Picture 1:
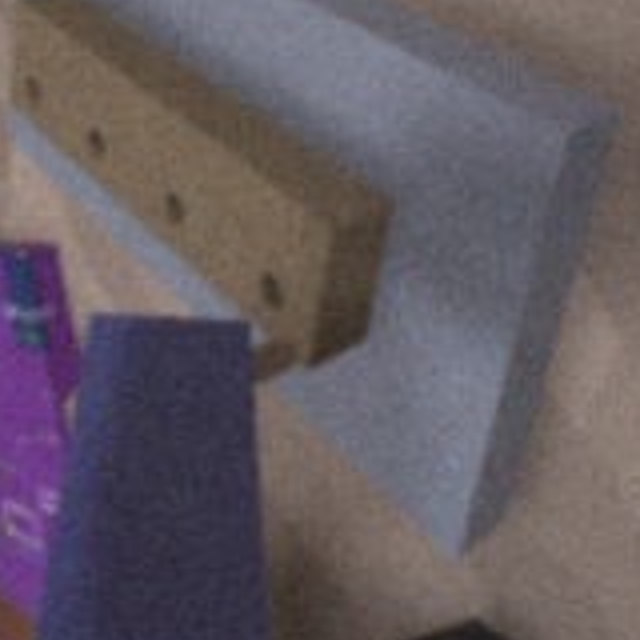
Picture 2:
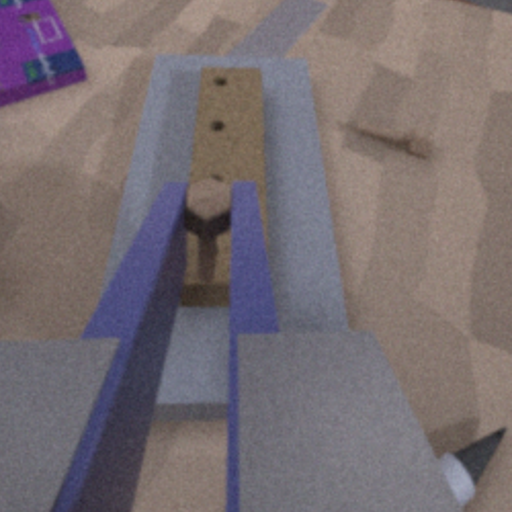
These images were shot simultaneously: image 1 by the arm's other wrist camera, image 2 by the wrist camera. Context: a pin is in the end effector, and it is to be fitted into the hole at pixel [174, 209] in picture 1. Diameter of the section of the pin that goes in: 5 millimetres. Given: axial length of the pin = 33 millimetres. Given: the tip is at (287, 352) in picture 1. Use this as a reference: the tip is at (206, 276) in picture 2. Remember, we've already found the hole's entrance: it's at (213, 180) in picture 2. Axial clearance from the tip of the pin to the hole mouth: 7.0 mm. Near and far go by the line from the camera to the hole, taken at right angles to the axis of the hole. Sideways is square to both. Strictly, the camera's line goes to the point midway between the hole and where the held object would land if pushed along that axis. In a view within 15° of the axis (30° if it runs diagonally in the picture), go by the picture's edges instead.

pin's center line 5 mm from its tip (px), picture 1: (260, 363)
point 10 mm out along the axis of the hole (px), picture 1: (127, 226)
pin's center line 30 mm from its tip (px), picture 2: (209, 205)
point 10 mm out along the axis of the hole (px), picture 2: (214, 161)
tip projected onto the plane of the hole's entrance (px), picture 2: (206, 289)
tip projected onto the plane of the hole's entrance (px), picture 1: (320, 334)
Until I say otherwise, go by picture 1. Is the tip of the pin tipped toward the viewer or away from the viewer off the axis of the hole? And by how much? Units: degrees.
Can't tell exactly from this view: somewhere between 24° toward and 10° away. A closer look or another angle would help.
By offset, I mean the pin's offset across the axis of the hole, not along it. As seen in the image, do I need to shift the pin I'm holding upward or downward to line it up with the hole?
upward
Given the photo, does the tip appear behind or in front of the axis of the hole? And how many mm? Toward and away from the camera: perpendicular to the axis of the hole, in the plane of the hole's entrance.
in front, 25.6 mm
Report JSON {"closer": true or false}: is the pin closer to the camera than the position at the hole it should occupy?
{"closer": true}
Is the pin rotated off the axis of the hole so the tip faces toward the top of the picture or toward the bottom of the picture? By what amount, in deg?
Can't tell exactly from this view: somewhere between 19° up and 11° down. A closer look or another angle would help.
